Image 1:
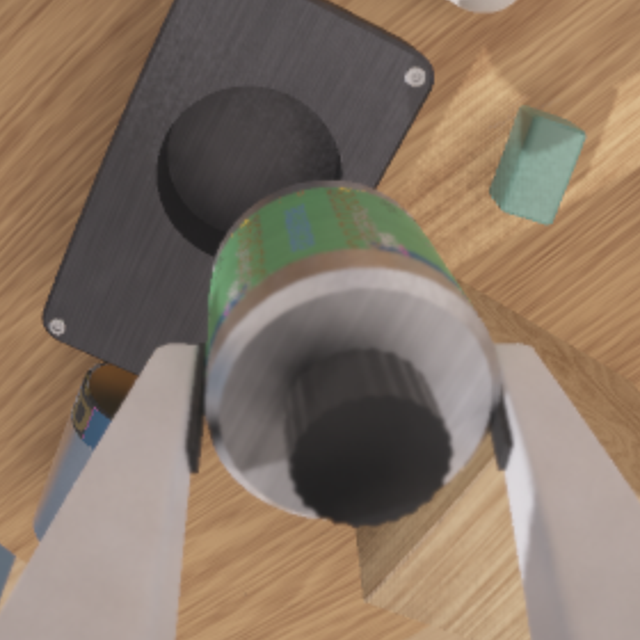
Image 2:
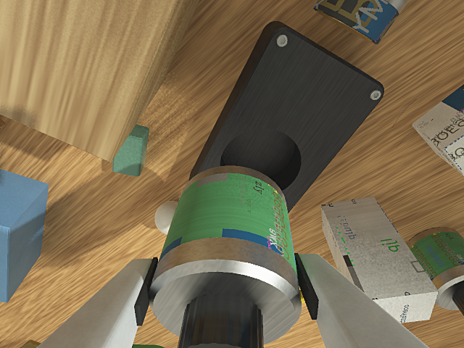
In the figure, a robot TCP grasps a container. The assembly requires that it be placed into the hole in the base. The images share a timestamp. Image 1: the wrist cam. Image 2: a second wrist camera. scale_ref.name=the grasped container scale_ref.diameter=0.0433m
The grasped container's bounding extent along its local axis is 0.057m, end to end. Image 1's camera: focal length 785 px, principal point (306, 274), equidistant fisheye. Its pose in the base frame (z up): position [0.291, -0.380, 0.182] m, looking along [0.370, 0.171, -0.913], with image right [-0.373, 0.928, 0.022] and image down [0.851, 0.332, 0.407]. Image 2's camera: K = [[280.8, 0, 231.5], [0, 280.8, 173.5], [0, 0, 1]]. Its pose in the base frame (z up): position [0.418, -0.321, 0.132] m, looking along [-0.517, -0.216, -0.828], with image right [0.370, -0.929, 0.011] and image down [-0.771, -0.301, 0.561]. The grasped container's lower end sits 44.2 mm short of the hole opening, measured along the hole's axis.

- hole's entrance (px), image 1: (248, 178)
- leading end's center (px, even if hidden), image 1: (323, 285)
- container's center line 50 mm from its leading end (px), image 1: (364, 433)
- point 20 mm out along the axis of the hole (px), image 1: (244, 204)
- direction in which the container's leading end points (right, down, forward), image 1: [-0.09, -0.39, 0.92]
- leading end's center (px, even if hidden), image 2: (232, 207)
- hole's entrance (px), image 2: (260, 165)
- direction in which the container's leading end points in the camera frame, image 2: [0.06, -0.57, 0.82]
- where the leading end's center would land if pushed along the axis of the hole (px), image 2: (231, 153)
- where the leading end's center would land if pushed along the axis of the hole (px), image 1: (315, 209)

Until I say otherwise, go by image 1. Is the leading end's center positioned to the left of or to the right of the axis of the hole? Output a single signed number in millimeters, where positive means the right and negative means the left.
16.3

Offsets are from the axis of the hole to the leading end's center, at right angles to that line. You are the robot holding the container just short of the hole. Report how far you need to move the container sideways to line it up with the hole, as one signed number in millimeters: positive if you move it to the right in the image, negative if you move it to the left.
-16.3 mm

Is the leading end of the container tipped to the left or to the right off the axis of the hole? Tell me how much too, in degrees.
left, 4°

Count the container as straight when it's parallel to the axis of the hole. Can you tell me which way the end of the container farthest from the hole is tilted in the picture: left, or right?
Right

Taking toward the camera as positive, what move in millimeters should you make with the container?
7.6 mm

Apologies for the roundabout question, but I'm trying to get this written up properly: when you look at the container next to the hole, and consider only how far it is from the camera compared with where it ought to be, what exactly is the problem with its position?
It's too far from the camera
